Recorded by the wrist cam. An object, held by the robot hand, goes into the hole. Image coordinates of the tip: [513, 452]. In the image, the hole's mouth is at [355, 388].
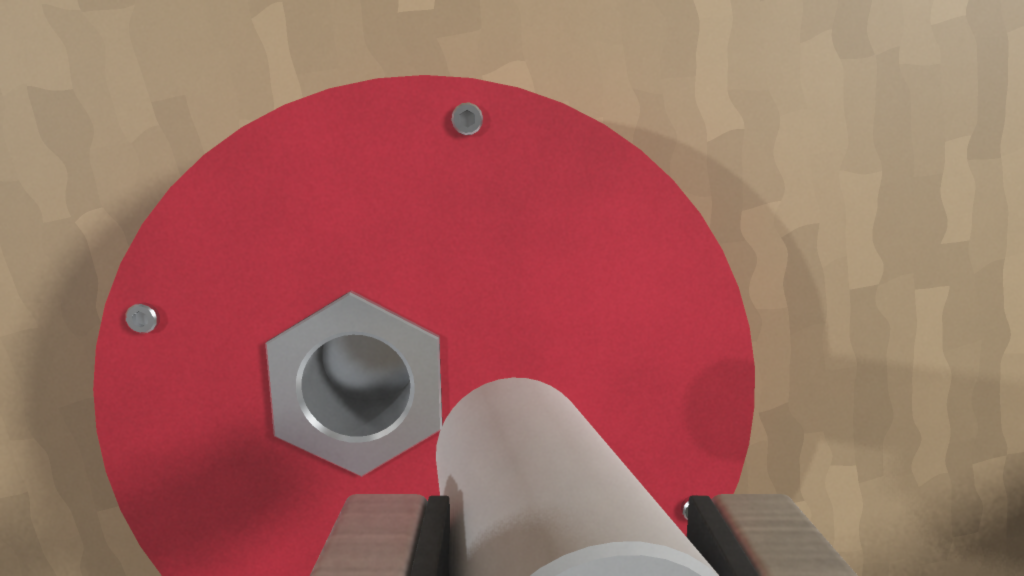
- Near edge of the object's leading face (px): [525, 378]
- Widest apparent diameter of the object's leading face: 154 px
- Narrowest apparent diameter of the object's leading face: 144 px
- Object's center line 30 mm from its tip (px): [563, 568]
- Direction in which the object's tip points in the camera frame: [-0.15, -0.13, 0.98]
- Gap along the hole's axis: 41.8 mm
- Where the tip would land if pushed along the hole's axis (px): [496, 361]
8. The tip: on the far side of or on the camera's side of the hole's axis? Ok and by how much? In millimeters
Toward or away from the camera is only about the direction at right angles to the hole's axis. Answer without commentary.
Camera's side, 9.8 mm
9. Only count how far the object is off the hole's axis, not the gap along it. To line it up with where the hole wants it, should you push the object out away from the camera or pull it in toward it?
Push out
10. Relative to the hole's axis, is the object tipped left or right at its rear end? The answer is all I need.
Right
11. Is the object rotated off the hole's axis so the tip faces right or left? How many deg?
Left, 4°
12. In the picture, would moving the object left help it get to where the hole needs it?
Yes
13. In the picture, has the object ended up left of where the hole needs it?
No
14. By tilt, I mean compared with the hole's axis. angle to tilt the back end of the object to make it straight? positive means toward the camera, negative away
-5°
